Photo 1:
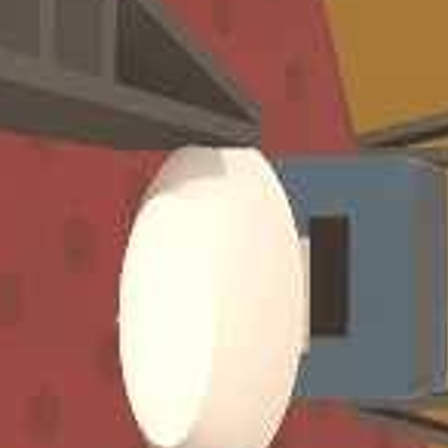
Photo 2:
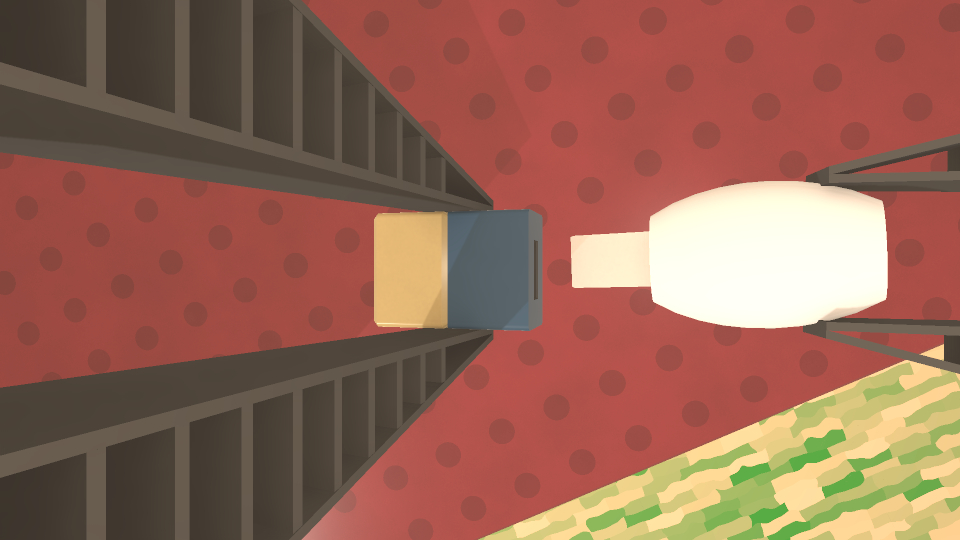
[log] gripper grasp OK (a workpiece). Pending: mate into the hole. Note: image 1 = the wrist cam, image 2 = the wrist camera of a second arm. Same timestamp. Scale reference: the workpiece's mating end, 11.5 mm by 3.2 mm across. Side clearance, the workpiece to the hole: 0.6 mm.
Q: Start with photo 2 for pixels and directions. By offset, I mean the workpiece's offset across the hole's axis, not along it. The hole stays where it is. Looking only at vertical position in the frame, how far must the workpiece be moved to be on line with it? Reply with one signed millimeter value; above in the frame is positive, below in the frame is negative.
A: -2 mm

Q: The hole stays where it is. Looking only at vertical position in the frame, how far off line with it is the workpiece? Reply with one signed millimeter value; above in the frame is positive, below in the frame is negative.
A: +2 mm

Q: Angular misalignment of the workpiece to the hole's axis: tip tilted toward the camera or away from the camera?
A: away

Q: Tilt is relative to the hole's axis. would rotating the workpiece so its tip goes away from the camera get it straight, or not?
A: no

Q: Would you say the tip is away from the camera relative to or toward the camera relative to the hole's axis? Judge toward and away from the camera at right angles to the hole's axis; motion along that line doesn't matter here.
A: away

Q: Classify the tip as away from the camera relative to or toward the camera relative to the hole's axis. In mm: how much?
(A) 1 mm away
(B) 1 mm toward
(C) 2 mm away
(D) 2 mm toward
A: A

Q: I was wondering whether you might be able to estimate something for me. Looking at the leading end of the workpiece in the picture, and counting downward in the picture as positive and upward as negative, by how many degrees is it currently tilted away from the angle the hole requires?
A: +1.9°

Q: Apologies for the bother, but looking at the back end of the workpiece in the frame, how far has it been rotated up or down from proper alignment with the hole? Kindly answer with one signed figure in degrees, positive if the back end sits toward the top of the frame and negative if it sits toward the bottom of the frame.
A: +1.9°
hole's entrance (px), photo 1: (326, 277)
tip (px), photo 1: (294, 293)
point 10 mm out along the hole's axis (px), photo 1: (296, 276)
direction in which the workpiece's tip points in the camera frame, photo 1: [0.15, -0.03, 0.99]
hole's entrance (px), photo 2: (536, 269)
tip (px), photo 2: (573, 262)
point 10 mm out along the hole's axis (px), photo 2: (580, 269)
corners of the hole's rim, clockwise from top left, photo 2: (534, 241), (537, 242), (537, 297), (534, 298)
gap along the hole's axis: 8 mm
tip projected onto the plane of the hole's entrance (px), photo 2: (536, 262)
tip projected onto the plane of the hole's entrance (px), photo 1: (319, 293)

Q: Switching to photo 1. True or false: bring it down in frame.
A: False

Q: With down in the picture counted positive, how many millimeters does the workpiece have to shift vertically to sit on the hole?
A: -2 mm
